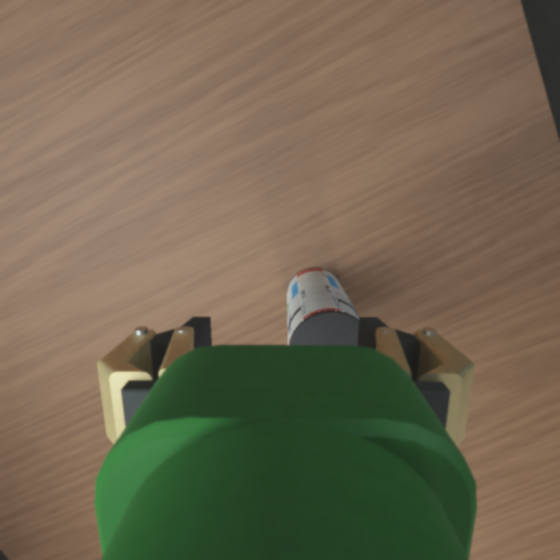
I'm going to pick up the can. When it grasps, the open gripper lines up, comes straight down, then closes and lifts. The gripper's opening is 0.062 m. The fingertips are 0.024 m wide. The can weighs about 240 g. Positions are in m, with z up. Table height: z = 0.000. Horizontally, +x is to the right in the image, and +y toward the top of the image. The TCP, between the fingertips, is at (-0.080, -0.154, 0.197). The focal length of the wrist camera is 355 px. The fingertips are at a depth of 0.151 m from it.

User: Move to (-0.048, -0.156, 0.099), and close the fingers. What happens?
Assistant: It slips out as the fingers close.

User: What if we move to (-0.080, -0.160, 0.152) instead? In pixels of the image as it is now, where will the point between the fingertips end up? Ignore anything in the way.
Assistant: (284, 319)

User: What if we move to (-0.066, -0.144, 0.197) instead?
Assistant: (316, 321)
